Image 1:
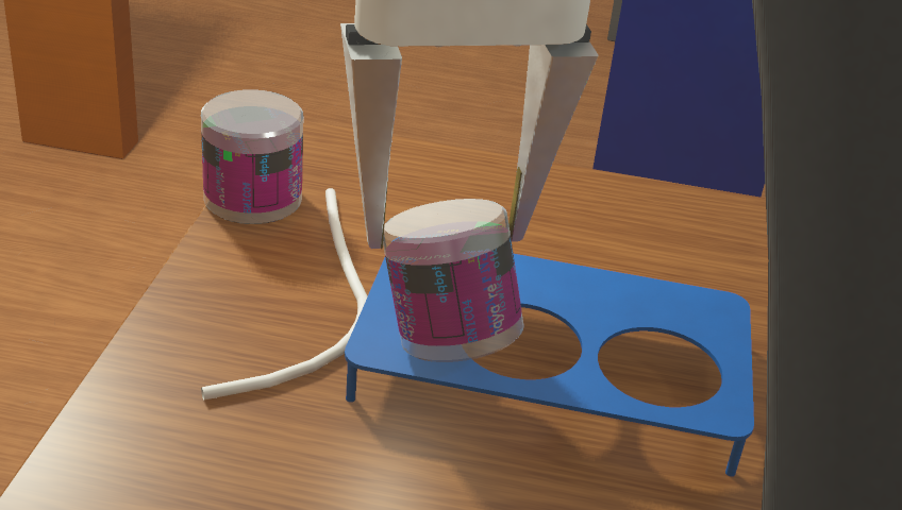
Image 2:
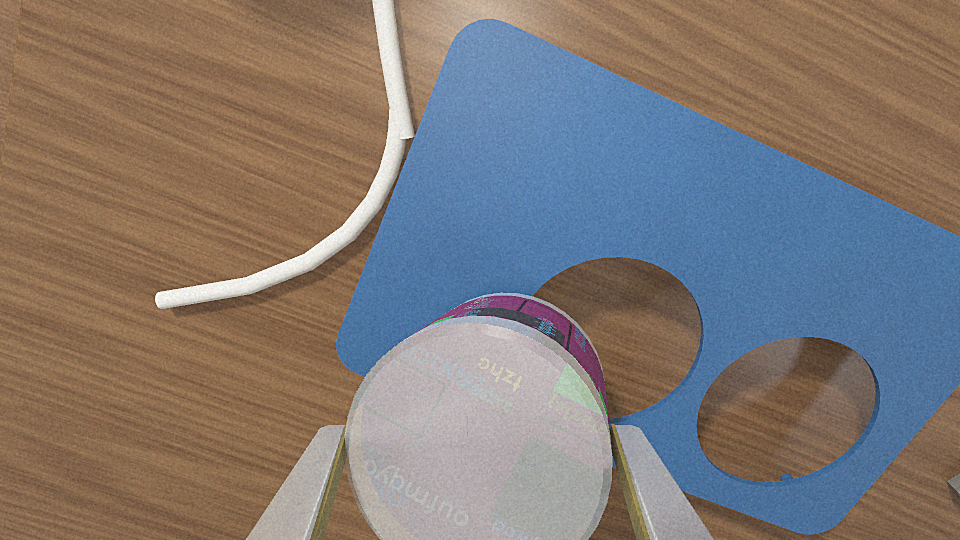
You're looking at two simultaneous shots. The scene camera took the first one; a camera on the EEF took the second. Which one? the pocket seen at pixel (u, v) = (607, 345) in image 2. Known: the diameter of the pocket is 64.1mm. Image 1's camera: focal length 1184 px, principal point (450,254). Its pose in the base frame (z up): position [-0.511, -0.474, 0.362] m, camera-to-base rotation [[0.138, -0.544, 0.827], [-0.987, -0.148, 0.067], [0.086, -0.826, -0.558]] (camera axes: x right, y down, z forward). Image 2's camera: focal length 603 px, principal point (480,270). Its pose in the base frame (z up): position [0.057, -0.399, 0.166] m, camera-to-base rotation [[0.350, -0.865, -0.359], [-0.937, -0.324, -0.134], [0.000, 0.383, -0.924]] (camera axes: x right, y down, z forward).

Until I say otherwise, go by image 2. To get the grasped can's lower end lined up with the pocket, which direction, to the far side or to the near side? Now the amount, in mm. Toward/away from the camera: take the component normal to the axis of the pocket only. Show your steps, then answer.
Image 2: leading end at (508,385), pocket at (607,345)
Image 1: leading end at (463,337), pocket at (520,339)
Let g be the gap along the axis, d the offset away from image 2's camera, and s the offset to the right in image 2
s ≈ -35.0 mm
In image 2 it looks 1.4 mm out along the axis: 0.53 g + 0.84 d + 0.14 s = 1.4
In image 1 it looks -3.4 mm out along the axis: 0.79 g - 0.5 d + 0.35 s = -3.4
Solving: g = 11.4 mm, d = 0.3 mm
Final answer: Near side, 0.3 mm
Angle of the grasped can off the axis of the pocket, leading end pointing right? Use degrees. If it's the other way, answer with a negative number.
6
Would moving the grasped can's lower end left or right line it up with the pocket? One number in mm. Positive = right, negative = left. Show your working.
Leading end at (508,385), pocket at (607,345)
Gap along the axis ≈ 11.2 mm
Pushed straight in, it lands at (506,367)
Its miss has a component of 103.4 px left
Scale that way ≈ 2.95 px/mm
Offset = 103.4 / 2.95 = 35.1 mm
Final answer: 35.1
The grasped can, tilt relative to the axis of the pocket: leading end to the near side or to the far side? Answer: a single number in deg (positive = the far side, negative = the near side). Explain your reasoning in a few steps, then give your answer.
Leading end at (508,385)
50 mm back along its center line: (481,440)
If it were straight, that would be at (517,498)
The difference has a component of 55.2 px to the near side
At about 3.27 px/mm, that's 55.2 / 3.27 = 16.9 mm
Its rear end leans asin(16.9 / 50) = 20° that way, so its leading end points to the far side
Final answer: 20
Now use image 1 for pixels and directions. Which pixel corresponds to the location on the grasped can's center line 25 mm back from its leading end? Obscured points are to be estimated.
(455,291)
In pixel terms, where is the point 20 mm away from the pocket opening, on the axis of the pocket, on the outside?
(525,308)
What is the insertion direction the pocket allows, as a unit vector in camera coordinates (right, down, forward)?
[-0.09, 0.83, 0.56]
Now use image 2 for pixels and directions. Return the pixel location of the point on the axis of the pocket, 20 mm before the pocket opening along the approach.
(620,377)
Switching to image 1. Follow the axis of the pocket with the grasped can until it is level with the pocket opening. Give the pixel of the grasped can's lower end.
(461,354)
